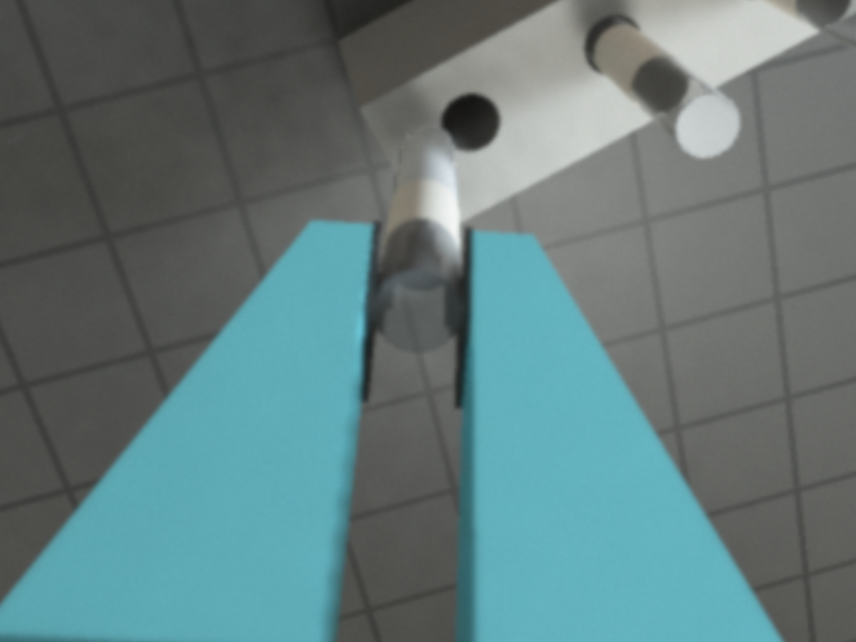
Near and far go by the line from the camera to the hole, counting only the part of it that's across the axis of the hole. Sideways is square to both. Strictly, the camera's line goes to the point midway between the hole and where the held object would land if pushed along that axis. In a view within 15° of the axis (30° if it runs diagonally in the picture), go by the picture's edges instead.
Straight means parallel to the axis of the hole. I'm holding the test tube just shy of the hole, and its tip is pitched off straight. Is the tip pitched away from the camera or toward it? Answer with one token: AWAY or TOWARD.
AWAY
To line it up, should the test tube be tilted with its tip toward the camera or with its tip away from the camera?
Tilt it 10° with its tip toward the camera.
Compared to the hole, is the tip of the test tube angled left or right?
Right.
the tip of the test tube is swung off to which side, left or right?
right
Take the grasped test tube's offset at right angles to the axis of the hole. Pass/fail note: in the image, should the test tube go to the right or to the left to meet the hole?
To the right
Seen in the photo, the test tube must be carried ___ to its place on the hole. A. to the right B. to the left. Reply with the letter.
A
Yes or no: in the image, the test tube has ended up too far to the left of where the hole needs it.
Yes
